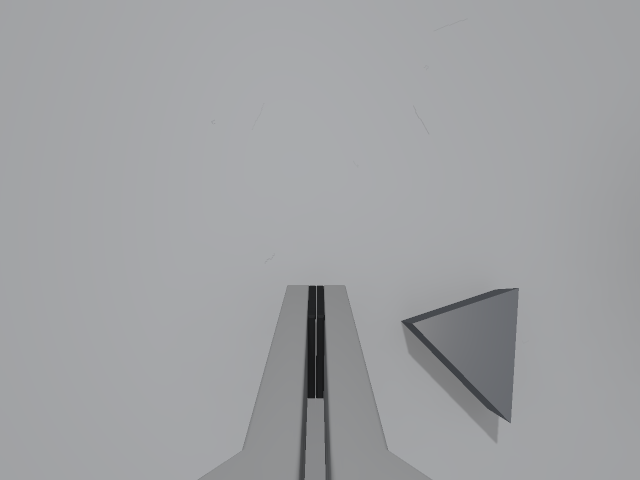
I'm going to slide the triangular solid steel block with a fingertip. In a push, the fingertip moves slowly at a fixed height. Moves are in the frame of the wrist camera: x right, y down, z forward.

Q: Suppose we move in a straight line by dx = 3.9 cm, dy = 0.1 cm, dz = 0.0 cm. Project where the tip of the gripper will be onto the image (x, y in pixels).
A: [455, 326]

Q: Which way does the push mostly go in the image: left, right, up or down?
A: right

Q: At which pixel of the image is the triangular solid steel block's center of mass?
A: [470, 340]

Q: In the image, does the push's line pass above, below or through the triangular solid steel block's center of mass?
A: Above it

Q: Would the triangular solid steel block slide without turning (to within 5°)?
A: No.
